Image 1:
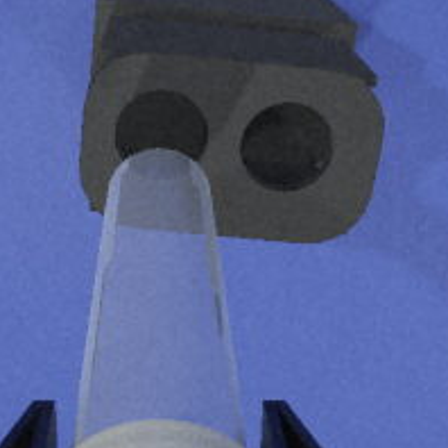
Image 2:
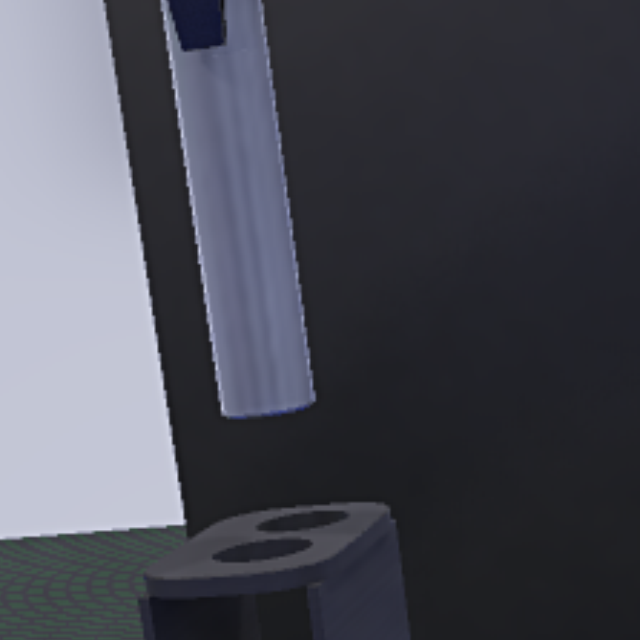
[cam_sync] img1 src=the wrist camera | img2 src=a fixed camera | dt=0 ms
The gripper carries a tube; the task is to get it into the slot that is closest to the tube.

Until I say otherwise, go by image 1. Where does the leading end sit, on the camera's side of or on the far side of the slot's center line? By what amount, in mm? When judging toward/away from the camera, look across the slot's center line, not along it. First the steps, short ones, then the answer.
Image 1: leading end at [159, 195], slot at [161, 135]
Image 2: leading end at [269, 410], slot at [302, 521]
Let g be the gap along the axis, d the offset away from image 1's camera, and s the offset to the right in image 1
s ≈ -0.6 mm
In image 1 it looks 14.7 mm out along the axis: 0.32 g + 0.95 d = 14.7
In image 2 it looks 31.0 mm out along the axis: 0.98 g + 0.04 d - 0.17 s = 31.0
Solving: g = 31.3 mm, d = 4.9 mm
=> Far side, 4.9 mm

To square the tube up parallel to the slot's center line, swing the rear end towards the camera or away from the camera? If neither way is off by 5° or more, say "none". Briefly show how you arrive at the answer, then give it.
If it were straight, the tube would be seen about 22° from end-on
It's seen about 22° from end-on
Its rear end leans 22 - 22 = 0°
=> none
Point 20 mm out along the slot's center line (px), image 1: [161, 160]
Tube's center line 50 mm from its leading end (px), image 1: [159, 293]
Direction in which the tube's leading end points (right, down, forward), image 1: [0.00, -0.37, 0.93]
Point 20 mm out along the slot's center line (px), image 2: [292, 449]
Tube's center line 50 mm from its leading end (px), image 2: [242, 223]
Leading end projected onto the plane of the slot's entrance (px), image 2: [284, 522]
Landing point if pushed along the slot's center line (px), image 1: [159, 153]

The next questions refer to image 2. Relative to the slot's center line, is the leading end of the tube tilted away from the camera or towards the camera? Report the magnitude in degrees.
0°

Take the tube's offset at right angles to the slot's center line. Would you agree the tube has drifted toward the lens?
No

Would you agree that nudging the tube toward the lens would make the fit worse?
No
